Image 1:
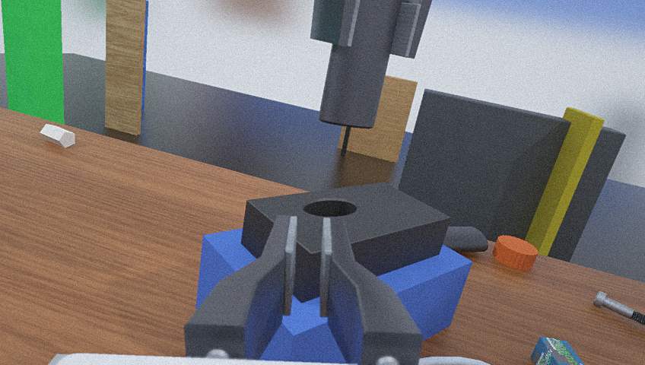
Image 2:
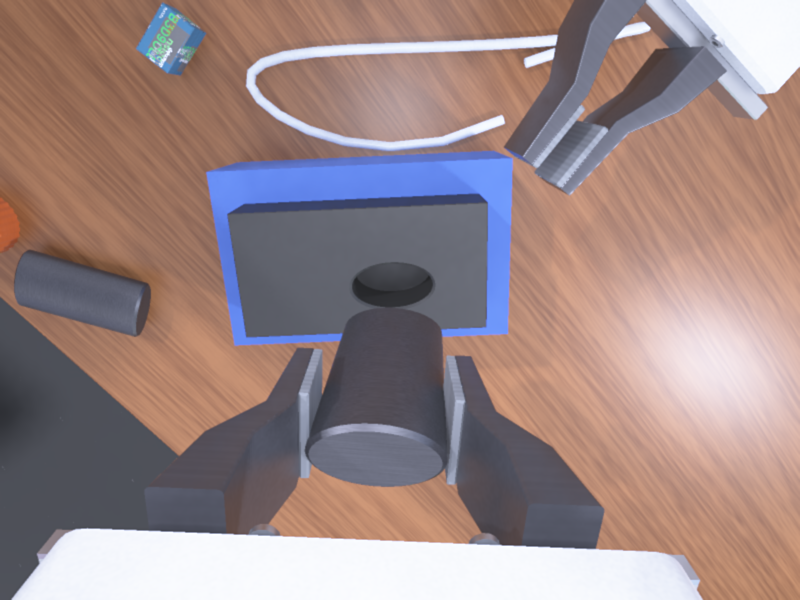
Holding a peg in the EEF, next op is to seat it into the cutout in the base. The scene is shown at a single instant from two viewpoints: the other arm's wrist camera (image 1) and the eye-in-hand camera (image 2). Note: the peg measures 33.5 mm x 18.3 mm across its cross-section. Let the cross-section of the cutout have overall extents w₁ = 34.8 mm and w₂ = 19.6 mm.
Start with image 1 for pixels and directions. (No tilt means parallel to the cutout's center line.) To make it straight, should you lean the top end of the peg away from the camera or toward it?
toward
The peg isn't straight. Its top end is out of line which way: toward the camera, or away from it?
away
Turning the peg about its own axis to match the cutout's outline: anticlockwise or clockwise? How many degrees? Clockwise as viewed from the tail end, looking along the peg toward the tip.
anticlockwise, 6°
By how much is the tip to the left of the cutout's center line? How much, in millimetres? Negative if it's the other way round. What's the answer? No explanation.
+1.2
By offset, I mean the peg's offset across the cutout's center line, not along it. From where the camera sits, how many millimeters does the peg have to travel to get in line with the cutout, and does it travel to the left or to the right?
1.2 mm, to the right
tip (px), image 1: [346, 124]
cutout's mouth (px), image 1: [331, 206]
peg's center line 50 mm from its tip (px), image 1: [367, 21]
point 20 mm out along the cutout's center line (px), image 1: [338, 172]
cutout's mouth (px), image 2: [392, 286]
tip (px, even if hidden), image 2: [393, 330]
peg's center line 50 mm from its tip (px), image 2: [381, 419]
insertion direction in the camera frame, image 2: [-0.01, -0.34, 0.94]
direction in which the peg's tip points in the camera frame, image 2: [0.05, -0.40, 0.91]
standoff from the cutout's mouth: 45.7 mm
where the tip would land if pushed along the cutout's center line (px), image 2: [394, 288]
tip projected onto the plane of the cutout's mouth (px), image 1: [329, 206]
